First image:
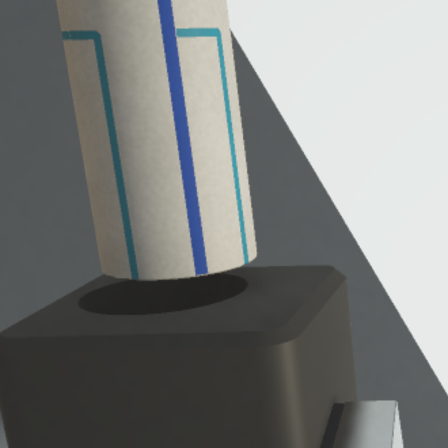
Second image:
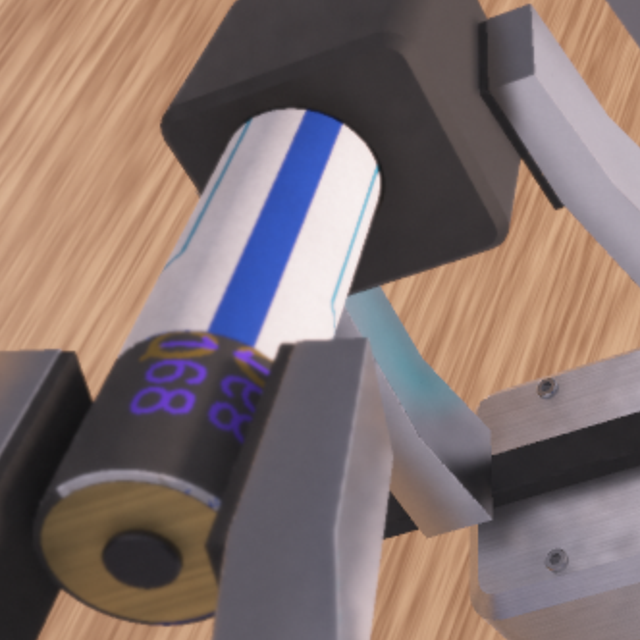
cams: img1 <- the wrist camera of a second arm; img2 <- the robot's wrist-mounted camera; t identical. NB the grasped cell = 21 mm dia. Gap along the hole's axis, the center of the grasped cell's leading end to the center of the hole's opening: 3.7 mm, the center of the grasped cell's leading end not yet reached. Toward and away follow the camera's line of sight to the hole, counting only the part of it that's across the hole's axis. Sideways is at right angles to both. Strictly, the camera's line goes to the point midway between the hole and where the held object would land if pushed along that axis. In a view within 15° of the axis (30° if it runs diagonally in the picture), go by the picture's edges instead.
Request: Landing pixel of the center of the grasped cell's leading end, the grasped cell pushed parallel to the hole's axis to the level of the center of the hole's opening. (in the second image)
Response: [308, 161]

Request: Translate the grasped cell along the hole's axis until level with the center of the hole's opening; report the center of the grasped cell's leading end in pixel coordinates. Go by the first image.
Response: [185, 288]

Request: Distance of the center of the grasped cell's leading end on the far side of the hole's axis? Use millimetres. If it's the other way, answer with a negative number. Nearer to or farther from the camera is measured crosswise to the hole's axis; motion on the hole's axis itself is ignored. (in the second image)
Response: -2.9

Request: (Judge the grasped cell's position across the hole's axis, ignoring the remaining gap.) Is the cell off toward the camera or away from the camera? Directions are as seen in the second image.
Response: toward the camera

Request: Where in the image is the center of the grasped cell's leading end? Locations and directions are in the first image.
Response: [181, 263]

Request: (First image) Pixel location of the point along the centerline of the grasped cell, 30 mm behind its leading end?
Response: [150, 48]

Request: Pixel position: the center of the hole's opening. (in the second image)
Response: [302, 178]

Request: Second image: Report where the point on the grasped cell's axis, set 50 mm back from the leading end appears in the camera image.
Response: [202, 415]

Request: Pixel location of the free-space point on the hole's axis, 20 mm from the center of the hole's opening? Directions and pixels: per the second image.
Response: [269, 258]

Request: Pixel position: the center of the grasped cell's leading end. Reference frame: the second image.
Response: [303, 175]

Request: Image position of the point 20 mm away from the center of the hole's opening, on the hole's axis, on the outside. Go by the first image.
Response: [144, 152]

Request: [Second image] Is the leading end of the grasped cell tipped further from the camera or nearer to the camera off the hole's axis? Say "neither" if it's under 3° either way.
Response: neither

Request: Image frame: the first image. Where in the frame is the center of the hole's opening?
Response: [165, 292]
